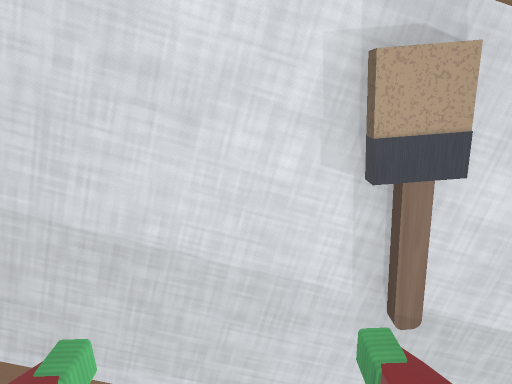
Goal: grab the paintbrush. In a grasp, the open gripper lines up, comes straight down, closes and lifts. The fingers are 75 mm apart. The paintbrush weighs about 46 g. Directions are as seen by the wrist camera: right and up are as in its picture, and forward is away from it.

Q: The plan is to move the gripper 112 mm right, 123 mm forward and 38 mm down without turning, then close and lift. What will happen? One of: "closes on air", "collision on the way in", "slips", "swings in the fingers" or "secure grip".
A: secure grip

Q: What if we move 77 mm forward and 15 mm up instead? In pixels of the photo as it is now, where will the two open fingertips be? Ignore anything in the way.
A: [168, 251] and [310, 246]

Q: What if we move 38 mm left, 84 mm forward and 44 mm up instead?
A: [102, 197] and [239, 192]

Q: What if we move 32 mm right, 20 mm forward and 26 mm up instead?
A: [216, 249] and [430, 242]

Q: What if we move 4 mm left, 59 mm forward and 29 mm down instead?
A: [150, 351] and [309, 345]

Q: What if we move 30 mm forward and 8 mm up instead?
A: [134, 295] and [332, 287]

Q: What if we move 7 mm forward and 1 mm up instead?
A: [106, 338] and [349, 329]

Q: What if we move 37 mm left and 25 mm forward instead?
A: [26, 320] and [233, 312]
